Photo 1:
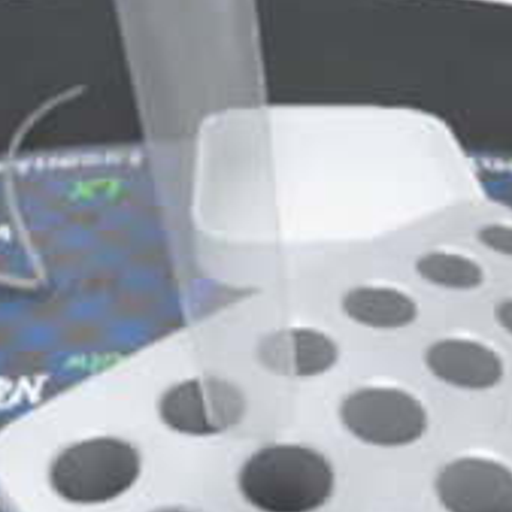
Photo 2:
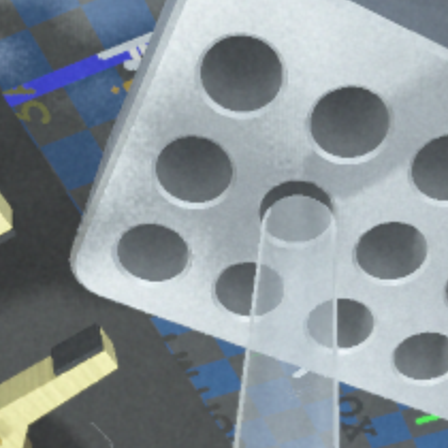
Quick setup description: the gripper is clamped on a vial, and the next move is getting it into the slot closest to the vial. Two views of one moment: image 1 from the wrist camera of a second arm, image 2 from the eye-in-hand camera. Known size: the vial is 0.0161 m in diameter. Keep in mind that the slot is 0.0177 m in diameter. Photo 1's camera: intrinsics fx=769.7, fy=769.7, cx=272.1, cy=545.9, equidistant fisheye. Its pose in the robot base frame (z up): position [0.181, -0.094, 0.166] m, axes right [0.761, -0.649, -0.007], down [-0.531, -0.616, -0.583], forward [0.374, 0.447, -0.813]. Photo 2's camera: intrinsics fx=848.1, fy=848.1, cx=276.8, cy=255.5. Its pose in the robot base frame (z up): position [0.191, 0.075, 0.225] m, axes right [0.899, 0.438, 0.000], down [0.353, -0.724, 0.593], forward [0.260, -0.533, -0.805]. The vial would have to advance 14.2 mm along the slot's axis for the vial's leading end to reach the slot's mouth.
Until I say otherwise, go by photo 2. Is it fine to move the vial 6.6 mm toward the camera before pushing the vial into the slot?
Not yet. That move goes the wrong way. Swing the vial's rear end 2.6° right and 4.5° away from the camera, pivoting on its leading end. Shift the vial 6.6 mm away from the camera. Then guide it straight in.
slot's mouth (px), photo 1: (287, 474)
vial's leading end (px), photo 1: (253, 409)
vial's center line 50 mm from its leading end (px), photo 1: (210, 152)
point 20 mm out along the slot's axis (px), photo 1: (287, 396)
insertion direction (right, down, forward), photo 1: [0.01, 0.58, 0.81]
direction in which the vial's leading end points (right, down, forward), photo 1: [0.10, 0.57, 0.82]
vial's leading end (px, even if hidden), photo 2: (298, 225)
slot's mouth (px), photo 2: (296, 215)
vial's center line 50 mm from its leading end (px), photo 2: (290, 372)
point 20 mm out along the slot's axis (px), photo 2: (298, 265)
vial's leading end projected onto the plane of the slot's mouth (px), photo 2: (297, 191)
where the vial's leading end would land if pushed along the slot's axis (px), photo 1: (255, 463)
